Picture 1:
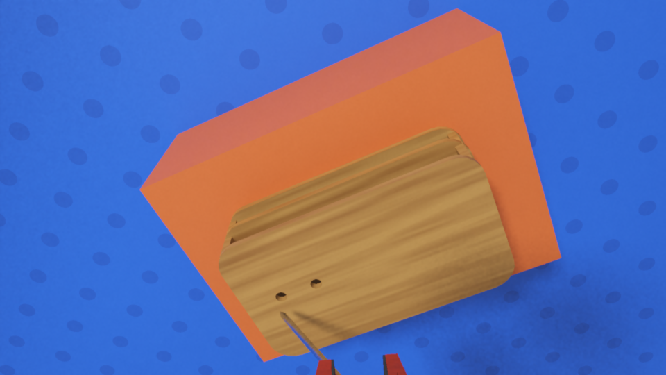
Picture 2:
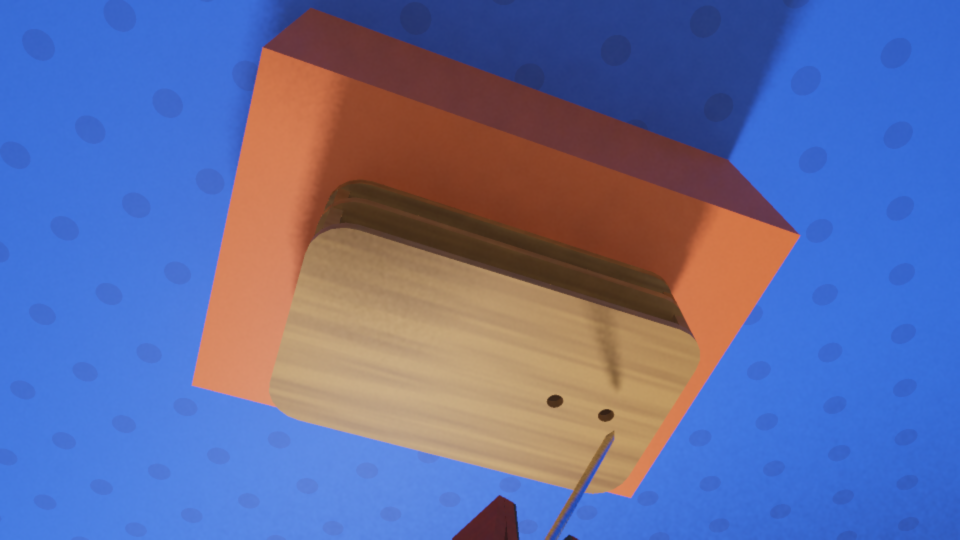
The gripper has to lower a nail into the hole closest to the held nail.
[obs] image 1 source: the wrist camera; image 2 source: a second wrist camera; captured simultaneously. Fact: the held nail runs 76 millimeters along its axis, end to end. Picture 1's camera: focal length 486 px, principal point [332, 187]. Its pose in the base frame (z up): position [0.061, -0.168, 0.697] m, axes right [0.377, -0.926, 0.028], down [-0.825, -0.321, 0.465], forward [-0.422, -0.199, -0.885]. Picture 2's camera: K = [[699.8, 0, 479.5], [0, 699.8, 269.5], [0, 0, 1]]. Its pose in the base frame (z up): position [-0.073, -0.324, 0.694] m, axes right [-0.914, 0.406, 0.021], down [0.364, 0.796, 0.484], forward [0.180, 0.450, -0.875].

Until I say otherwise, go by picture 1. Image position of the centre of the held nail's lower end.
[280, 311]
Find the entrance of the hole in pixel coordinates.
[281, 296]
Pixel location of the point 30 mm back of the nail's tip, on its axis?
[313, 349]
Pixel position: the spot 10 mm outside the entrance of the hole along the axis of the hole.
[279, 315]
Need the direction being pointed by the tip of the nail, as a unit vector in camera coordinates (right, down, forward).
[-0.44, -0.16, 0.88]
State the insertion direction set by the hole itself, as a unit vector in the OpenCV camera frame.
[-0.03, -0.47, 0.88]
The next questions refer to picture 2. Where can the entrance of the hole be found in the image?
[606, 415]
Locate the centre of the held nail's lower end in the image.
[614, 431]
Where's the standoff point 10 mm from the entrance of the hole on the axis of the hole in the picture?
[613, 442]
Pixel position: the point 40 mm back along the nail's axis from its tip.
[553, 535]
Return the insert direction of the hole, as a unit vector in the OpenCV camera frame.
[-0.02, -0.48, 0.87]
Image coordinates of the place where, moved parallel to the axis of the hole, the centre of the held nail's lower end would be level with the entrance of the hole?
[609, 413]
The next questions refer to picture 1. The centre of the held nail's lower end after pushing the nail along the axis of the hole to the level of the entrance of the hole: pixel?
[281, 299]
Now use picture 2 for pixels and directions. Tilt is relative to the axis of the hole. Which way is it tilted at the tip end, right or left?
right
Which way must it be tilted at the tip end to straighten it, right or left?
left
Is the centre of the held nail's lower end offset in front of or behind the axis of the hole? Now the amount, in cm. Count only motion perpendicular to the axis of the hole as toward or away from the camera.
in front, 0.05 cm
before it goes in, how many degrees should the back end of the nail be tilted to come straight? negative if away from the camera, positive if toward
-15°
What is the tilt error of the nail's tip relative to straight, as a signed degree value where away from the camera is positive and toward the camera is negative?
+15°
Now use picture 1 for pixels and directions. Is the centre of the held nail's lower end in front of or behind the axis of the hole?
behind
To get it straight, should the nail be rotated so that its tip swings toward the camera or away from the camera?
Toward the camera
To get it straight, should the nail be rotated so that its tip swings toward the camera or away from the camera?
Toward the camera
